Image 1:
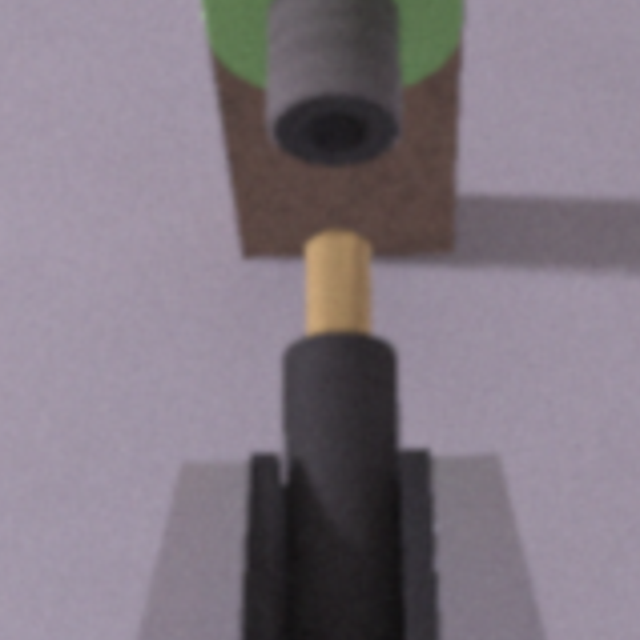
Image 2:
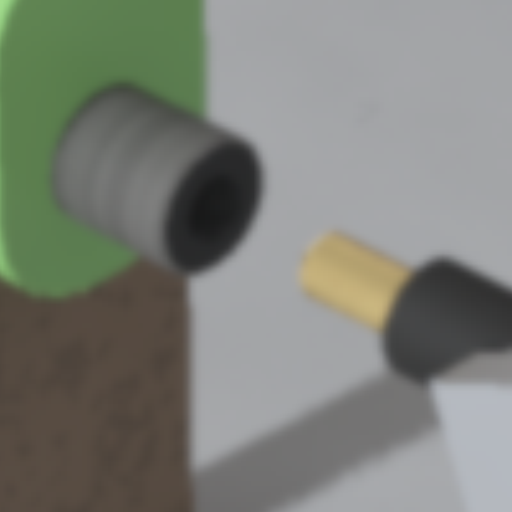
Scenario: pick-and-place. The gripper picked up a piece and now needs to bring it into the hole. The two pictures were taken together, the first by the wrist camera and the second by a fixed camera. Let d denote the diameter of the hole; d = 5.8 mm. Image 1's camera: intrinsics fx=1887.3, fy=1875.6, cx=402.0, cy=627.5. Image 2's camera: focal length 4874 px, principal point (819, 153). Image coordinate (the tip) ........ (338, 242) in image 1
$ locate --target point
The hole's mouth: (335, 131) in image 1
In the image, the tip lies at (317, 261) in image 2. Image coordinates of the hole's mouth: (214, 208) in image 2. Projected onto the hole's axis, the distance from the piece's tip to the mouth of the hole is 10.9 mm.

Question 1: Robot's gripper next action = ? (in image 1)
It's lined up and straight, so guide it straight in.

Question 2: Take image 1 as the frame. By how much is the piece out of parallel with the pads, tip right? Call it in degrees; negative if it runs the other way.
0

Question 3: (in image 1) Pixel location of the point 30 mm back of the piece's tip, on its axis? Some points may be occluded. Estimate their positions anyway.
(344, 571)

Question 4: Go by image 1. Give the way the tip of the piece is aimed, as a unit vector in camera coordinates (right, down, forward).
[-0.03, -0.94, 0.34]

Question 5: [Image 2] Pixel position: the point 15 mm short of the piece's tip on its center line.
(464, 336)

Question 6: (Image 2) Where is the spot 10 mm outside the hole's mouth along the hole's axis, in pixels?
(308, 256)

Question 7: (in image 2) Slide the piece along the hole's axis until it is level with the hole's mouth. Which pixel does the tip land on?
(214, 208)

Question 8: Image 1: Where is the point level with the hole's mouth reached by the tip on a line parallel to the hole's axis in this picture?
(335, 132)
